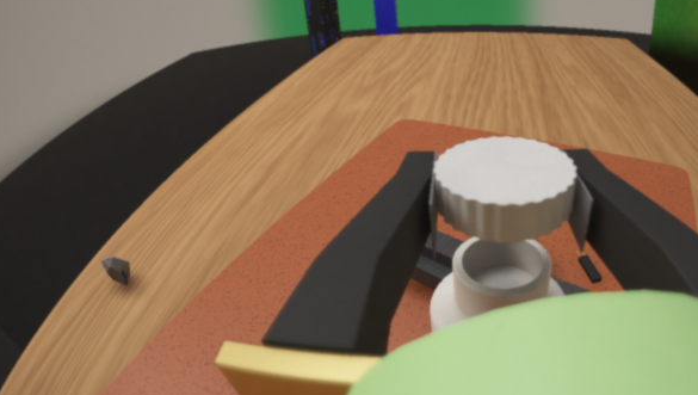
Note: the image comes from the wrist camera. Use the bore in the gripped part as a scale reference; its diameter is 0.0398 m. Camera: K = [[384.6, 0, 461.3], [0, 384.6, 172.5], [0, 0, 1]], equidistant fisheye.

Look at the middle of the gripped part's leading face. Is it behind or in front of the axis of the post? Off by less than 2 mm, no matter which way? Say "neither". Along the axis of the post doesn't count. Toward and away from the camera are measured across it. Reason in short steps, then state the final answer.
Leading end at (504, 199), post at (502, 259)
Gap along the axis ≈ 30.6 mm
Pushed straight on, it lands at (500, 269)
Its miss has a component of 9.8 px toward the viewer
Scale that way ≈ 1.74 px/mm
Offset = 9.8 / 1.74 = 5.6 mm
So: In front

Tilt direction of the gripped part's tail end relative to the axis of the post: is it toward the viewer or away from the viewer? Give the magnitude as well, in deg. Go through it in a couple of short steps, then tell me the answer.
If it were straight, the gripped part would be seen about 58° from end-on
It's seen about 57° from end-on
Its tail end leans 58 - 57 = 1° toward the viewer, so its leading end points away from the viewer
So: Toward, 1 deg

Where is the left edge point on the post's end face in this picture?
(455, 257)

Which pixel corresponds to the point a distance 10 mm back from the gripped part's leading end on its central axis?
(505, 173)

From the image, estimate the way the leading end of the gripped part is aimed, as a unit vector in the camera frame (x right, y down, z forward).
[0.03, 0.87, 0.48]

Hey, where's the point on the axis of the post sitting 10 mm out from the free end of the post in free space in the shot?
(503, 239)

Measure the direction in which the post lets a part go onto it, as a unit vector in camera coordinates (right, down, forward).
[0.02, 0.88, 0.47]

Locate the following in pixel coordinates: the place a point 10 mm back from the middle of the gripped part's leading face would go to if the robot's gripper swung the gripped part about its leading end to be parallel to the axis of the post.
(505, 172)
